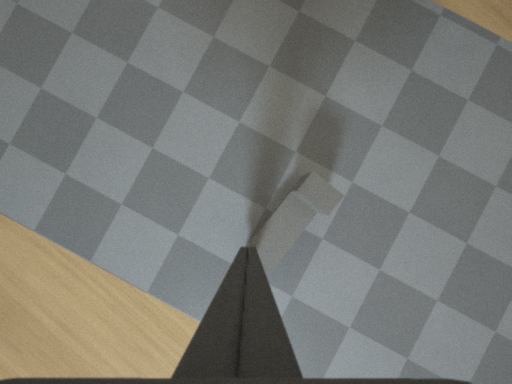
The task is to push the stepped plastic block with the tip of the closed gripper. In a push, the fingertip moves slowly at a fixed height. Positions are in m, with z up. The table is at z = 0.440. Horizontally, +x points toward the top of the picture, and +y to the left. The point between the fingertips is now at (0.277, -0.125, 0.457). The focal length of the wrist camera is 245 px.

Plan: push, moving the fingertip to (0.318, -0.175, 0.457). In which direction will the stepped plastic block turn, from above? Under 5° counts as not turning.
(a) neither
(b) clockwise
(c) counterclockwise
a

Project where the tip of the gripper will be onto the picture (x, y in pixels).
(316, 196)

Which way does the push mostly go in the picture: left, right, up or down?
right

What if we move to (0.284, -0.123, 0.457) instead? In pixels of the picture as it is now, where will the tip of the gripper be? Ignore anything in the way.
(246, 243)

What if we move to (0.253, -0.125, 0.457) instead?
(248, 285)
